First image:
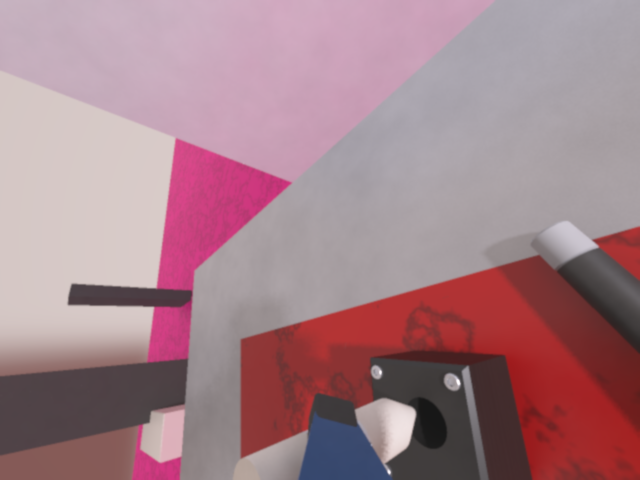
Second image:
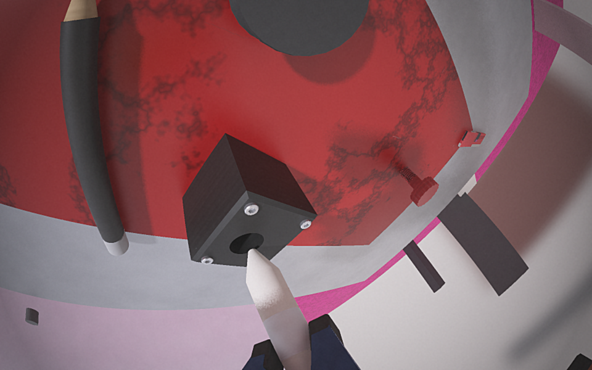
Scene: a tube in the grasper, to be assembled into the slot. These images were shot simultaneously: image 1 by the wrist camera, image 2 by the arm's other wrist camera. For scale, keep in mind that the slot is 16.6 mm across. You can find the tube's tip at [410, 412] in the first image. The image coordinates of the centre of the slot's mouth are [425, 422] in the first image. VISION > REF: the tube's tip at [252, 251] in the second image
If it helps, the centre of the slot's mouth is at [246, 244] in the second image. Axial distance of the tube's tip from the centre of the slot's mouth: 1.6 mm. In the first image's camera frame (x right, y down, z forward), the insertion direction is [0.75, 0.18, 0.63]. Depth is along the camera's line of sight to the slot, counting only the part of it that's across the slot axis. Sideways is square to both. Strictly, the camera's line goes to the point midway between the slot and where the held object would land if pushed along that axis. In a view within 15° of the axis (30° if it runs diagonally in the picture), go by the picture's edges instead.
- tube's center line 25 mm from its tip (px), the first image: [371, 434]
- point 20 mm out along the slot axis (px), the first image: [394, 437]
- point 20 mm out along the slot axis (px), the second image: [261, 282]
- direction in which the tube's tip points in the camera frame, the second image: [-0.43, -0.62, 0.66]
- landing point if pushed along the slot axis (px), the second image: [251, 248]
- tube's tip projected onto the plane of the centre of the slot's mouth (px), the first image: [413, 411]
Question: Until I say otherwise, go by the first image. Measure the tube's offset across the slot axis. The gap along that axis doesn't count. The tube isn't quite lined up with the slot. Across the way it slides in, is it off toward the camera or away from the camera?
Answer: away
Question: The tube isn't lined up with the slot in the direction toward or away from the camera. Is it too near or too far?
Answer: Too far
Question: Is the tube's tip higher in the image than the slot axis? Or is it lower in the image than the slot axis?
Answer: higher
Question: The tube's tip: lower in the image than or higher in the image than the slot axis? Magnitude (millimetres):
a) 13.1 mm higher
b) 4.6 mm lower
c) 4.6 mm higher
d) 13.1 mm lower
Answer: c
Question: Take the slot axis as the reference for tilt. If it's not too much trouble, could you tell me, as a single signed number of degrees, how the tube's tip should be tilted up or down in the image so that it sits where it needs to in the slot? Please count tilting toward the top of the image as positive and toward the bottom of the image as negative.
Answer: -2.9°
